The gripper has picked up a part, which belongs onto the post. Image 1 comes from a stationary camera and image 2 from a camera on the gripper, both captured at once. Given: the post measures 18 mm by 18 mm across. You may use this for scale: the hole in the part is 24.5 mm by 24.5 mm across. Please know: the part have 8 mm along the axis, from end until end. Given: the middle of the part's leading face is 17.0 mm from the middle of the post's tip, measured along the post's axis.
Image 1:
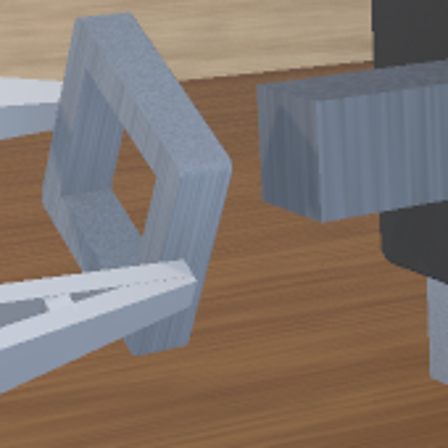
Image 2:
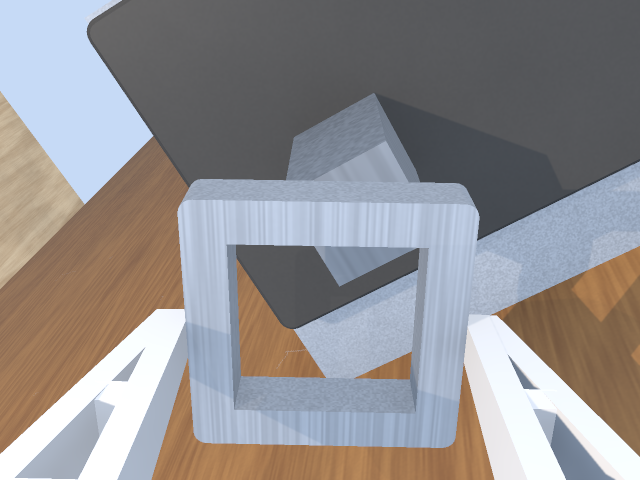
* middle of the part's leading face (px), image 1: (158, 178)
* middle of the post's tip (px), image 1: (288, 152)
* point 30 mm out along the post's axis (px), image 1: (93, 183)
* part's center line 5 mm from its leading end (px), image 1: (125, 184)
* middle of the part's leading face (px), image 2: (326, 303)
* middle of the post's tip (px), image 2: (361, 216)
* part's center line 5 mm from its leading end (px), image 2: (326, 321)
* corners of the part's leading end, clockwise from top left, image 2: (188, 177), (469, 182), (446, 412), (203, 407)
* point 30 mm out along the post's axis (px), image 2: (370, 311)
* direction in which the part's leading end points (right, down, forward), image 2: [0.02, -0.40, 0.92]
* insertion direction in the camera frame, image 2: [0.02, -0.40, 0.92]
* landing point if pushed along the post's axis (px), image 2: (327, 252)
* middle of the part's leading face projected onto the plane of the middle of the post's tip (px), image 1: (264, 161)
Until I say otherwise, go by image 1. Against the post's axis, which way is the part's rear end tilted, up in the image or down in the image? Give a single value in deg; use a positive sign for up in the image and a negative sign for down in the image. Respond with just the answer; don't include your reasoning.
0
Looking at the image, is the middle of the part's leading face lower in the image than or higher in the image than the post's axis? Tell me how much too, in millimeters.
1 mm lower
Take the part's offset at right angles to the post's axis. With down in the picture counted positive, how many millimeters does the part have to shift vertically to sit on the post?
-1 mm
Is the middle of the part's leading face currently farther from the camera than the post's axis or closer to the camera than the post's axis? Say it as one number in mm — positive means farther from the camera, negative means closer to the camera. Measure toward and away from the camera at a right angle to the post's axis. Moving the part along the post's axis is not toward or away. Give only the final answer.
8
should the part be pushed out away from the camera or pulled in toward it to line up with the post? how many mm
pulled in toward the camera, 8 mm
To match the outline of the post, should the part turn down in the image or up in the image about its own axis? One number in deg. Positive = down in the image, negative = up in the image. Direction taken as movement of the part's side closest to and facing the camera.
-30
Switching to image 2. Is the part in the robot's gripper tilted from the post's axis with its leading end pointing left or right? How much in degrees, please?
0°
